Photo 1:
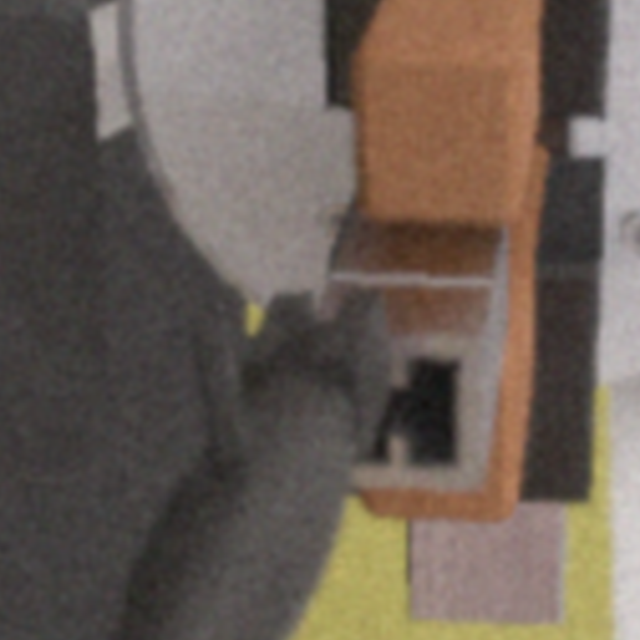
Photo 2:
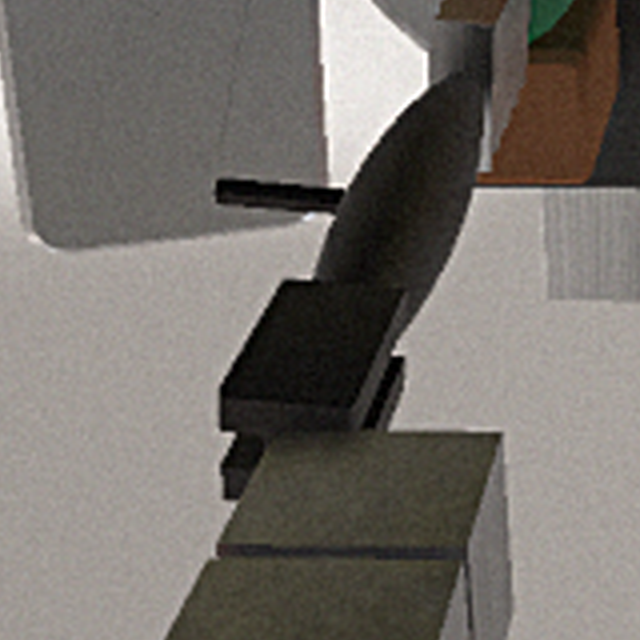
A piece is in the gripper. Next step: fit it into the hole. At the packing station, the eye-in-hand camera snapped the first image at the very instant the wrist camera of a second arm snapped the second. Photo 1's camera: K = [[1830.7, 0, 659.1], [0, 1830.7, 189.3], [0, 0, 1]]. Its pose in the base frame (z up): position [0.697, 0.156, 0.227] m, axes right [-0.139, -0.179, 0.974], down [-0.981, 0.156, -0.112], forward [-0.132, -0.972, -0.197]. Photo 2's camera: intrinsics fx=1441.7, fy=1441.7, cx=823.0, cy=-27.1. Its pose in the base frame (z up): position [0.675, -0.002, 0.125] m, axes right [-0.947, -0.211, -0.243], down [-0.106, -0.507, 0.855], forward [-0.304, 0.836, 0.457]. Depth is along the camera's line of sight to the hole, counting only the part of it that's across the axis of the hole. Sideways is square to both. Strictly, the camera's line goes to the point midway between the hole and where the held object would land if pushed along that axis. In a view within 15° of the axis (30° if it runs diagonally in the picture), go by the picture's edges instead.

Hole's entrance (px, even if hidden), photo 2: (398, 521)
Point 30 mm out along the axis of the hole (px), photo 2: (511, 223)
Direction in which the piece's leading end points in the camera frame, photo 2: [0.01, 0.37, -0.93]
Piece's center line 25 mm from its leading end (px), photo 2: (412, 194)
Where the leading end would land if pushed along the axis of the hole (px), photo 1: (336, 334)
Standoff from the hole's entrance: 0.3 mm
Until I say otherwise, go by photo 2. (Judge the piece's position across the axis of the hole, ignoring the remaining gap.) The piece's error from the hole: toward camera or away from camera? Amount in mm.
Toward camera, 1.2 mm.
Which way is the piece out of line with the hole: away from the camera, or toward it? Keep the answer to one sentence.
It is out of line toward the camera.
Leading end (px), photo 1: (335, 336)
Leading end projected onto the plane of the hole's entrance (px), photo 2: (283, 459)
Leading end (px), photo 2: (285, 455)
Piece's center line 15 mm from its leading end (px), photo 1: (281, 457)
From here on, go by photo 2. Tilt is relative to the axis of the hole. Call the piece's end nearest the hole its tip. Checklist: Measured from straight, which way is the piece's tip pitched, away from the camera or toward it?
The tip is pitched 2° away from the camera.
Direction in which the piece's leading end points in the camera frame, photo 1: [0.03, -0.36, 0.93]
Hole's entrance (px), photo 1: (396, 412)
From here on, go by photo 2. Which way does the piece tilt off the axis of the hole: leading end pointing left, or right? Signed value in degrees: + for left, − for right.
-1
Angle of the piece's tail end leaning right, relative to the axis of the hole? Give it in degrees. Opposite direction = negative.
-1
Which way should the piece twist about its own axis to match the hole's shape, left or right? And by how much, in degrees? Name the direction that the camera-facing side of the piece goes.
5° left
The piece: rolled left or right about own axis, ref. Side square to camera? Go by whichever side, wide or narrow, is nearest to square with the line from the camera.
Left
